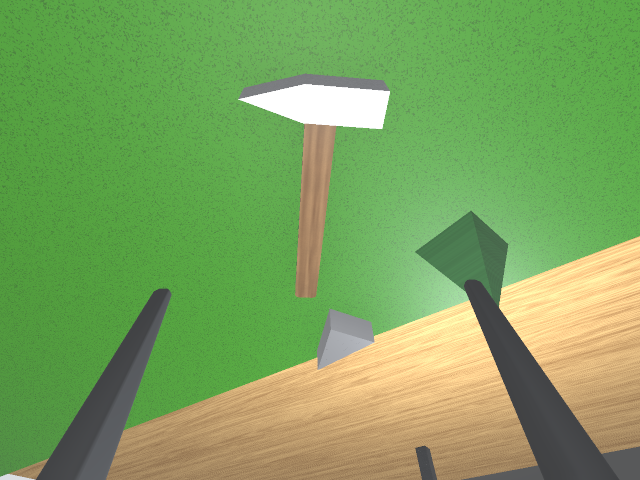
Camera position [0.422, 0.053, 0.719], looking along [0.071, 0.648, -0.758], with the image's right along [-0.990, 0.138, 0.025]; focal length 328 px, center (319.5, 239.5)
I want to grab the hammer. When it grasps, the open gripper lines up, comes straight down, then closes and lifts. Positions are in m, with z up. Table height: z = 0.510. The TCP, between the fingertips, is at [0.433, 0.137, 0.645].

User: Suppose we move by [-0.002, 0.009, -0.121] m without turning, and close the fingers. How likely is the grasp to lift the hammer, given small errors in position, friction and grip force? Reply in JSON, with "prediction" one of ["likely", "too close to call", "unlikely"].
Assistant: {"prediction": "too close to call"}

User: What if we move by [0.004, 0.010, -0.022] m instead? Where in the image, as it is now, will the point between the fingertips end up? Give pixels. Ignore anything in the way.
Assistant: [312, 265]

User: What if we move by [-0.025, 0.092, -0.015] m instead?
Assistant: [385, 372]
